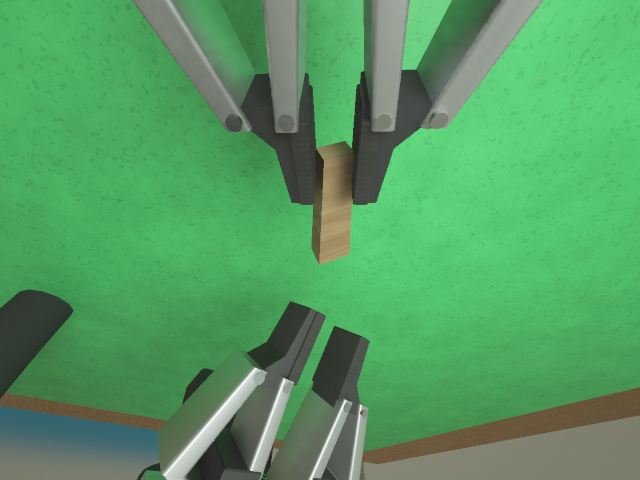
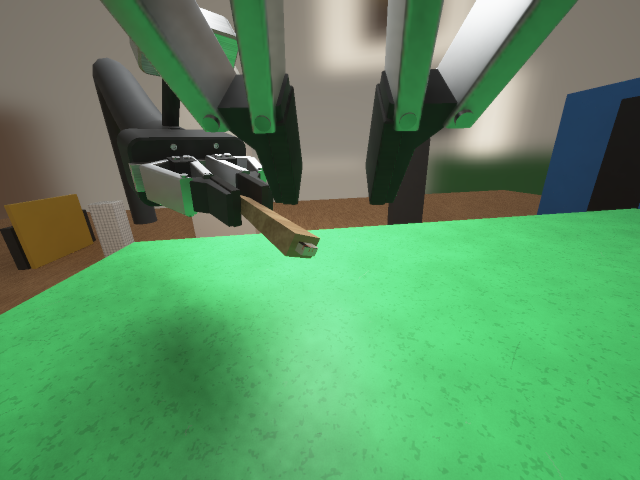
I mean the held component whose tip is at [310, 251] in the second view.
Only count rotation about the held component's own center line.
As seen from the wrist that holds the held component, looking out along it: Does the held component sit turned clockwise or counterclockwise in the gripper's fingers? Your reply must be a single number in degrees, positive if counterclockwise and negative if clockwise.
24.5
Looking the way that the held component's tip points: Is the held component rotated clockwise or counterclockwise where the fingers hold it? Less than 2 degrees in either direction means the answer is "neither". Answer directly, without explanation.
Counterclockwise
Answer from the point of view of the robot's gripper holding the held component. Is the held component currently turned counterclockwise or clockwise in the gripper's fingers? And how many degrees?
Counterclockwise, 24.5 degrees
